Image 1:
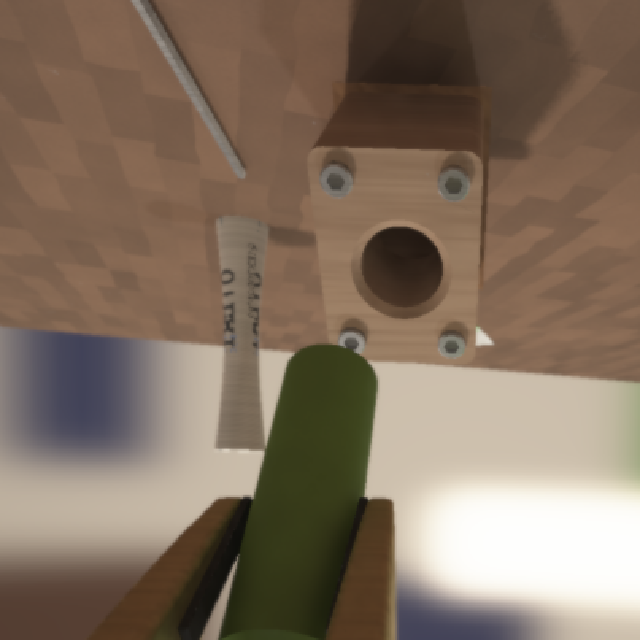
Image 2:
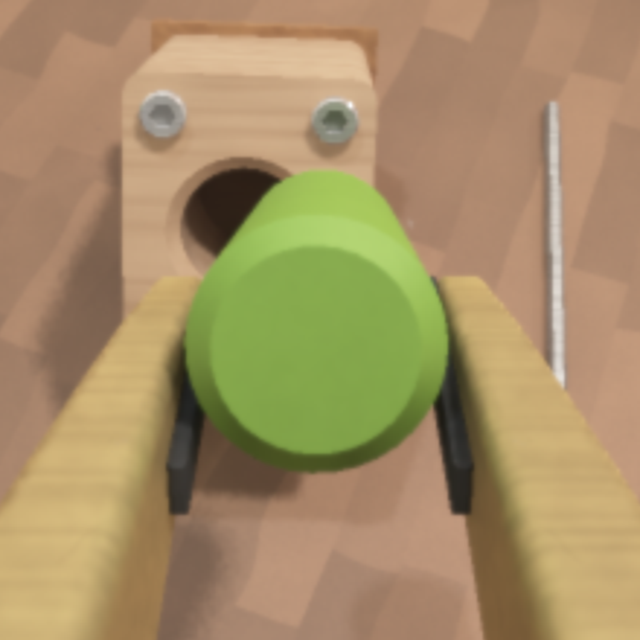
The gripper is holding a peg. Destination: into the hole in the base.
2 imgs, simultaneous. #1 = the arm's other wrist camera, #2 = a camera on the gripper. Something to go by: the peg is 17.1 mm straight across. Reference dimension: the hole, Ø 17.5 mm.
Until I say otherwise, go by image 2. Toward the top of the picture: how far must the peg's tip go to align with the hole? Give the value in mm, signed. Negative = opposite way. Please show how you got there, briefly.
Leading end at [323, 245], hole at [243, 234]
Gap along the axis ≈ 29.8 mm
Pushed straight in, it lands at [322, 185]
Its miss has a component of 49.0 px toward the top of the picture
Scale that way ≈ 7.21 px/mm
Offset = 49.0 / 7.21 = 6.8 mm
So: -6.8
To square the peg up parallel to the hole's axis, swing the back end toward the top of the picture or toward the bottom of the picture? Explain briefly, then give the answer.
Leading end at [323, 245]
50 mm back along its center line: [317, 323]
If it were straight, that would be at [324, 432]
The difference has a component of 105.6 px toward the top of the picture
At about 12.98 px/mm, that's 105.6 / 12.98 = 8.1 mm
Its back end leans asin(8.1 / 50) = 9° that way, so its leading end points toward the bottom of the picture
So: down
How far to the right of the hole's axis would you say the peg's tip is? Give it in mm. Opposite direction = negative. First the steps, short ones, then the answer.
Leading end at [323, 245], hole at [243, 234]
Gap along the axis ≈ 29.8 mm
Pushed straight in, it lands at [322, 185]
Its miss has a component of 79.4 px right
Scale that way ≈ 7.44 px/mm
Offset = 79.4 / 7.44 = 10.7 mm
So: 10.7
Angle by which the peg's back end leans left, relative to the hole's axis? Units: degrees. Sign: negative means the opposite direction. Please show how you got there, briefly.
Leading end at [323, 245]
50 mm back along its center line: [317, 323]
If it were straight, that would be at [324, 432]
The difference has a component of 7.0 px left
At about 13.88 px/mm, that's 7.0 / 13.88 = 0.5 mm
Its back end leans asin(0.5 / 50) = 1° that way, so its leading end points right
So: 1
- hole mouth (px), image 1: [401, 271]
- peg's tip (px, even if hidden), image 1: [333, 374]
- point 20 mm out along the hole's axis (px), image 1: [392, 316]
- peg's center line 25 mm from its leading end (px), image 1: [314, 475]
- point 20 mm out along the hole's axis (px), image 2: [233, 277]
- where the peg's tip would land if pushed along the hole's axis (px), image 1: [355, 302]
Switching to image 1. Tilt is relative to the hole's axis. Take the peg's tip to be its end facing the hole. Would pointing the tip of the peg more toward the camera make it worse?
Yes
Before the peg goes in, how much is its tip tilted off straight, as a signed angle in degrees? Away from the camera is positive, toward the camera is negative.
-9°
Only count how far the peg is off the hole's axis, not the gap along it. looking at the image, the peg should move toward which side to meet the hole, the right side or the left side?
the right side
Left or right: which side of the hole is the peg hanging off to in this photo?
left
